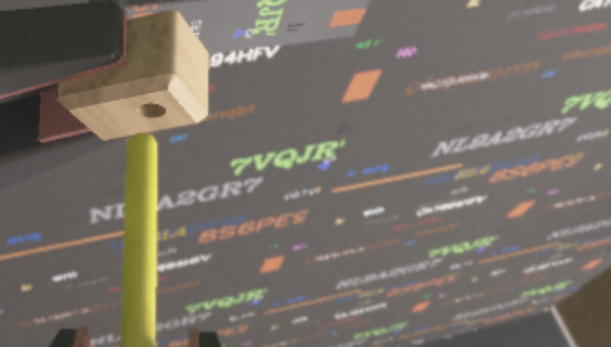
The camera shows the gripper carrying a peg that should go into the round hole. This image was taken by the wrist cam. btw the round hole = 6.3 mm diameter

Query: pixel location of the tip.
(141,134)
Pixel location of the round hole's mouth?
(151,110)
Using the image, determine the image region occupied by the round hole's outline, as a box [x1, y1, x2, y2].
[137, 103, 166, 117]
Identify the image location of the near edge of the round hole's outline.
(152,103)
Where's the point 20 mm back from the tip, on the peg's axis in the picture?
(139,230)
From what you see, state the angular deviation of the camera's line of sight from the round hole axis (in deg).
61
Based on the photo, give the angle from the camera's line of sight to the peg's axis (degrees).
63
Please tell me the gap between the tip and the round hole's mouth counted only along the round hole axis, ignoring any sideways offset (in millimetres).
11.4
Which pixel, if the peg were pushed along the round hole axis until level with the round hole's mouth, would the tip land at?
(144,84)
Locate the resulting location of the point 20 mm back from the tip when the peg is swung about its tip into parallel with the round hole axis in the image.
(137,230)
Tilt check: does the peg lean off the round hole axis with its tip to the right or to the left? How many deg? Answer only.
1° left
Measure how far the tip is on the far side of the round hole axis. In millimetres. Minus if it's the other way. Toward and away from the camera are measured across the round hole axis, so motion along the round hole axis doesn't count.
-10.8
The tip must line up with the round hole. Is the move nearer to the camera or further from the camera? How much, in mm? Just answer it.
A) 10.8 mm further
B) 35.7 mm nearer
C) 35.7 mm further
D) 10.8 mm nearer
A
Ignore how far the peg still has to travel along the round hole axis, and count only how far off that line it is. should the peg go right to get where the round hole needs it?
yes
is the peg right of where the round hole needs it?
no
